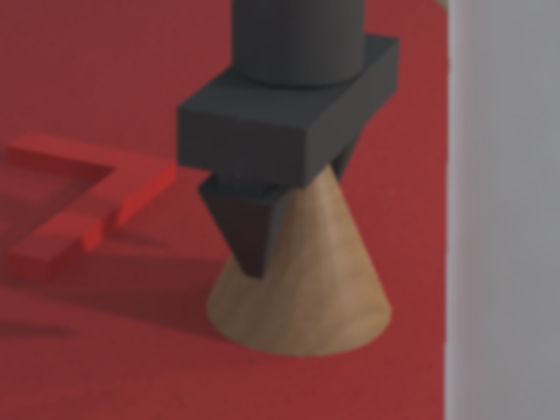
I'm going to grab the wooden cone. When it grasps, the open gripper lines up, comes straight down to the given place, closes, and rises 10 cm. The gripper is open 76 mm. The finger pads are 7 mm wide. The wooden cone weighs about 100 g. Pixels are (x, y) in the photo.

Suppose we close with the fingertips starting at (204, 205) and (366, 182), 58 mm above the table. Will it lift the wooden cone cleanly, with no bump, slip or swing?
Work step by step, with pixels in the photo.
Way in: clear.
The fingers overlap it by 19 mm from their tips.
Width at the pads: 32 mm
Once gripped, the pads press on it about 25° from head-on.
Weight: about 100 g
Center of mass: (300, 261), 1 mm horizontally from the middle of where it's gripped
The pads can hold that.
Answer: Yes
